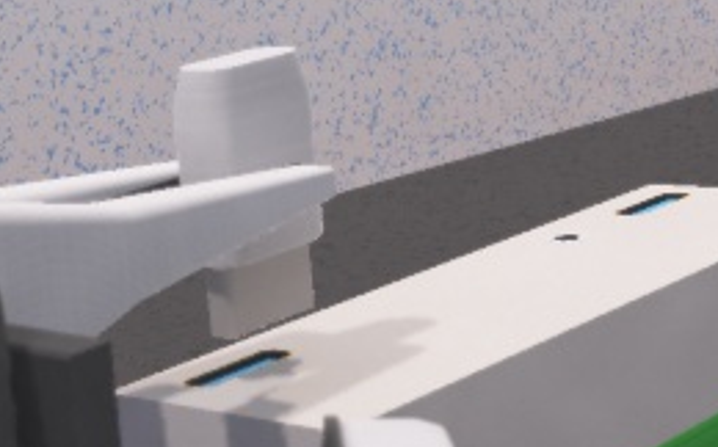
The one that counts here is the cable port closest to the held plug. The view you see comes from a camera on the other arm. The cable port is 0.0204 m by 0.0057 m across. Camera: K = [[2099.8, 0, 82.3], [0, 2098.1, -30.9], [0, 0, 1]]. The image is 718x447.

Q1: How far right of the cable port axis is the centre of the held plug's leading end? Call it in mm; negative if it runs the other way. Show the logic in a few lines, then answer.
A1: Leading end at (263, 321), cable port at (238, 368)
Gap along the axis ≈ 6.9 mm
Pushed straight in, it lands at (268, 367)
Its miss has a component of 29.8 px right
Scale that way ≈ 6.84 px/mm
Offset = 29.8 / 6.84 = 4.4 mm
=> +4.4
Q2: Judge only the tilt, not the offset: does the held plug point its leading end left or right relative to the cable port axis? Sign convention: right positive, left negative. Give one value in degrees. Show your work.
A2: Leading end at (263, 321)
30 mm back along its center line: (244, 118)
If it were straight, that would be at (243, 118)
The difference has a component of 0.4 px right
At about 6.93 px/mm, that's 0.4 / 6.93 = 0.1 mm
Its top leans asin(0.1 / 30) = 0° that way
=> 0
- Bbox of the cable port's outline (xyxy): [184, 349, 291, 387]
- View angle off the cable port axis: 75°
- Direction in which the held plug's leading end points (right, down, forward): [0.10, 0.99, 0.09]
